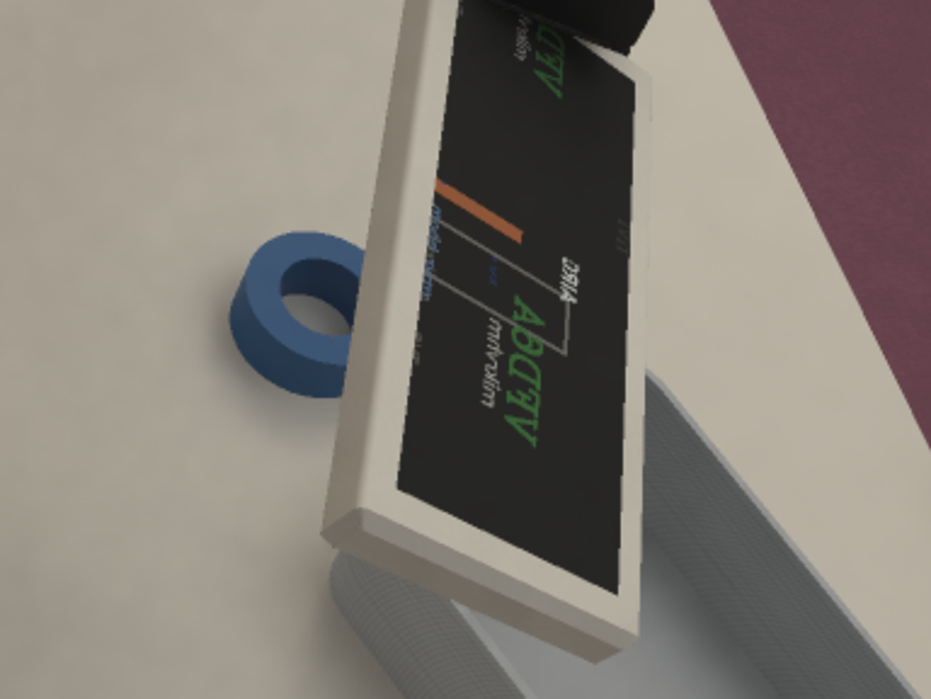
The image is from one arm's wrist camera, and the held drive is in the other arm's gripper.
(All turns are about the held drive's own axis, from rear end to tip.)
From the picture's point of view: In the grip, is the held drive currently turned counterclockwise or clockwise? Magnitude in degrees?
clockwise, 16 degrees

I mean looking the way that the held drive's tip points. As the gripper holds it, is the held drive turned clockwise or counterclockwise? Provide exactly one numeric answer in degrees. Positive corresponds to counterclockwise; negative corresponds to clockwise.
+16

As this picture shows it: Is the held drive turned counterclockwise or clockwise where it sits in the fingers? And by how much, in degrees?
clockwise, 16 degrees
